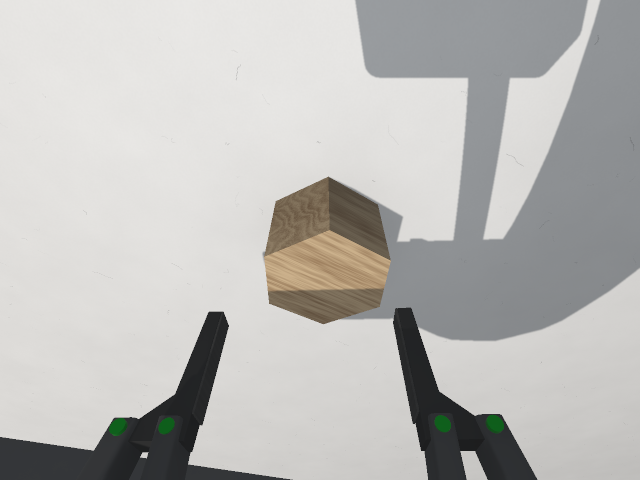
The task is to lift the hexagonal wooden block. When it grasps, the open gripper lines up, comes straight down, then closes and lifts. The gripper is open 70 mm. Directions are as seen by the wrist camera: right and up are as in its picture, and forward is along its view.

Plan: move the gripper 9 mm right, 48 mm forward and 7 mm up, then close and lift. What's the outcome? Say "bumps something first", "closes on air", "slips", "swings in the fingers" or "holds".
slips
